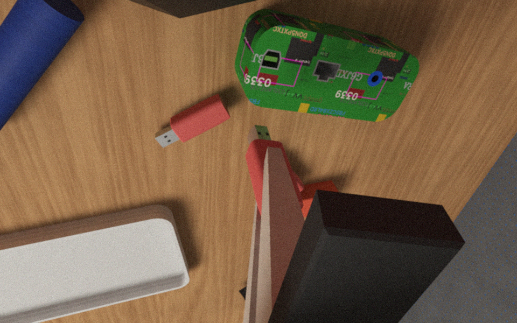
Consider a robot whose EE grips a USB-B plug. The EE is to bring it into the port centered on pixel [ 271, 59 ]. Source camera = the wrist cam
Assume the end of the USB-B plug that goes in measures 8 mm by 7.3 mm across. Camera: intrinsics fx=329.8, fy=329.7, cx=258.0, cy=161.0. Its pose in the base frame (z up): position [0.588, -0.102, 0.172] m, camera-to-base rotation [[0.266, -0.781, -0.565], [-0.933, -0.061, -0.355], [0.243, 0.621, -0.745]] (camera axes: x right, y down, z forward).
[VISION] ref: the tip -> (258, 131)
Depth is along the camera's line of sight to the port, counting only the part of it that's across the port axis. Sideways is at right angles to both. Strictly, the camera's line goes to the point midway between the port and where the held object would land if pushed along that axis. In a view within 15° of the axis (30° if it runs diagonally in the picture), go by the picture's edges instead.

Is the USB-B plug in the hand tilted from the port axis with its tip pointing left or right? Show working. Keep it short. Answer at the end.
Tip at (258, 131)
10 mm back along its center line: (262, 147)
If it were straight, that would be at (263, 145)
The difference has a component of 2.1 px left
At about 2.4 px/mm, that's 2.1 / 2.4 = 0.9 mm
Its back end leans asin(0.9 / 10) = 5° that way, so its tip points right
So: right

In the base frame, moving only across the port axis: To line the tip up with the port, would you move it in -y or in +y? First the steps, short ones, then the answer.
Move right ≈ 21.0 mm, along [0.67, -0.74, 0.00]
Move away from the camera ≈ -11.4 mm, along [-0.74, -0.67, 0.00]
y: 21.0 × -0.74 + -11.4 × -0.67 = -7.9 mm
So: -y

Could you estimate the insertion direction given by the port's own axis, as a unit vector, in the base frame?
[0.00, 0.00, -1.00]

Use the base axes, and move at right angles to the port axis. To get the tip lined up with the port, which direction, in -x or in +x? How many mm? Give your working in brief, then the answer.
Move right ≈ 21.0 mm, along [0.67, -0.74, 0.00]
Move away from the camera ≈ -11.4 mm, along [-0.74, -0.67, 0.00]
x: 21.0 × 0.67 + -11.4 × -0.74 = 22.5 mm
So: 22.5 mm +x

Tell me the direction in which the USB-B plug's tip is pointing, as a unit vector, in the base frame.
[0.11, -0.02, -0.99]

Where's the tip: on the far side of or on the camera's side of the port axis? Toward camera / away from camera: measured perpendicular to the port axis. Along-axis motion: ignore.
far side
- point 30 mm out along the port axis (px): (291, 88)

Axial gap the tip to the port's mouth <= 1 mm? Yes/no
no
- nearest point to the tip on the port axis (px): (290, 87)
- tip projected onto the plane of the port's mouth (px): (244, 99)
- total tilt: 6°
